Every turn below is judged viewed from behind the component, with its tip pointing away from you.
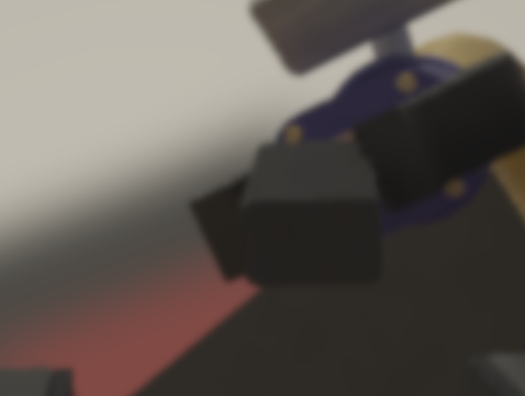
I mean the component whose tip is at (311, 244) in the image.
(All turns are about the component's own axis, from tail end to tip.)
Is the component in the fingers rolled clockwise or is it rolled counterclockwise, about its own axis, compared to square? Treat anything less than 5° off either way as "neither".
Counterclockwise

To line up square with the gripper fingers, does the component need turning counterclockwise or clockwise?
Clockwise
